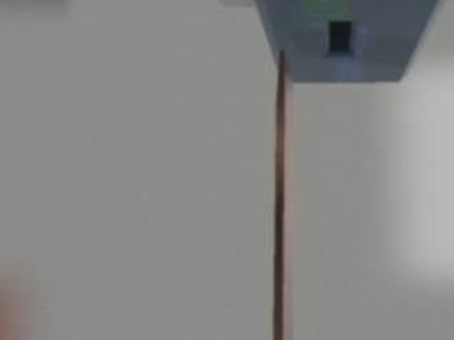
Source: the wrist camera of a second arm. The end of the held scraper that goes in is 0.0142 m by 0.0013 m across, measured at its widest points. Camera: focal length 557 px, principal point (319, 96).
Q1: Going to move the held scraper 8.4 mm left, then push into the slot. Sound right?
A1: Not yet. That move goes the wrong way. Move the held scraper 8.4 mm right. Then guide it straight in.
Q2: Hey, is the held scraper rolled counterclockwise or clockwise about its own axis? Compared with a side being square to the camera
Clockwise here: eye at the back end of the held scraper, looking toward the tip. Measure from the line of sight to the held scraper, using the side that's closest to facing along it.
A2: counterclockwise
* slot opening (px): (339, 41)
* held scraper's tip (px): (286, 60)
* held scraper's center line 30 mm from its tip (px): (284, 259)
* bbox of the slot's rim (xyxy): [328, 22, 352, 56]
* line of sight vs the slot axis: 71.1°
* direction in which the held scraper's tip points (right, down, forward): [0.00, -0.98, 0.22]
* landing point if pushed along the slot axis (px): (286, 42)
